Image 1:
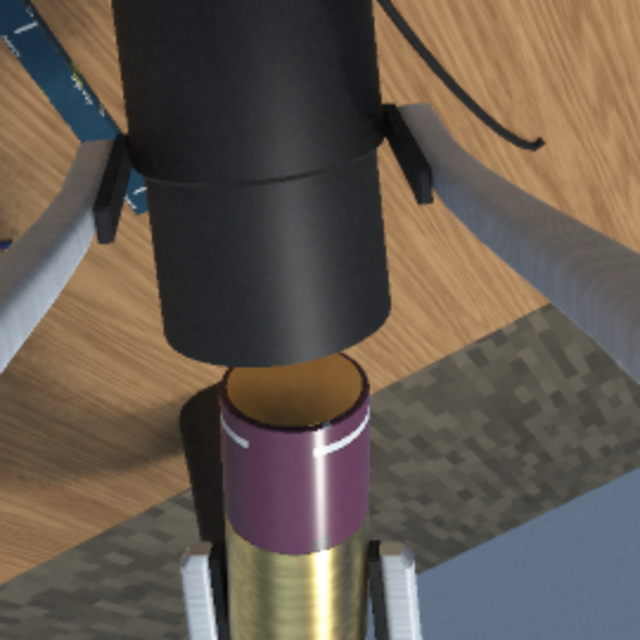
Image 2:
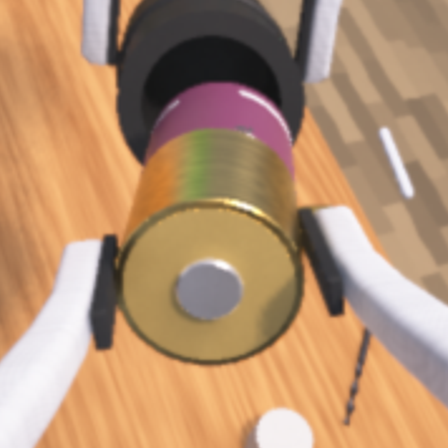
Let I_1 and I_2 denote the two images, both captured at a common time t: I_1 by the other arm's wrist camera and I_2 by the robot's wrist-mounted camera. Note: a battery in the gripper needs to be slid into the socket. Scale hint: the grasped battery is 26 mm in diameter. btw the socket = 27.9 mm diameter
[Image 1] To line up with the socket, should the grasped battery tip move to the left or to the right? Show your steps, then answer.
Tip at x=294, y=382, socket at x=277, y=312
Gap along the axis ≈ 15.0 mm
Pushed straight in, it lands at x=285, y=300
Its miss has a component of 8.8 px to the right
Scale that way ≈ 5.94 px/mm
Offset = 8.8 / 5.94 = 1.5 mm
So: Left
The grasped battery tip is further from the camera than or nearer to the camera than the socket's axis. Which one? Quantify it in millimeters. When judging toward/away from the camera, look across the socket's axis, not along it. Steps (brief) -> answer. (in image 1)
Image 1: tip at x=294, y=382, socket at x=277, y=312
Image 2: tip at x=221, y=148, socket at x=211, y=104
Let g be the gap along the axis, d the offset away from image 1's camera, and s the offset to the right in image 1
s ≈ 1.5 mm
In image 1 it looks 11.9 mm out along the axis: 0.92 g - 0.4 d = 11.9
In image 2 it looks 8.3 mm out along the axis: 0.23 g + 0.93 d + 0.28 s = 8.3
Solving: g = 15.0 mm, d = 4.8 mm
So: Further, 4.8 mm
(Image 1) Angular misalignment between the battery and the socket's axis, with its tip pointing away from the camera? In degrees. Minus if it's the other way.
-7
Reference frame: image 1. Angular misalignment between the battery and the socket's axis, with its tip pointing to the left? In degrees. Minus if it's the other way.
-5
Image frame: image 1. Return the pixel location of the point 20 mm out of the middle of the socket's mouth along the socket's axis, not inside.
x=290, y=425
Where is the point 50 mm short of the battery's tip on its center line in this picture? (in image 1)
x=298, y=619
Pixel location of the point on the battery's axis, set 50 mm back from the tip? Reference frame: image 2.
x=209, y=287
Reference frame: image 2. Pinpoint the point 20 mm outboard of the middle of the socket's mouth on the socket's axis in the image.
x=217, y=130
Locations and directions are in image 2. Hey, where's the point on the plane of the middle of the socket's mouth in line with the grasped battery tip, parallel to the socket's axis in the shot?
x=217, y=128
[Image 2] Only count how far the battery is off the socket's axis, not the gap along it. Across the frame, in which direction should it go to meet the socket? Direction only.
left
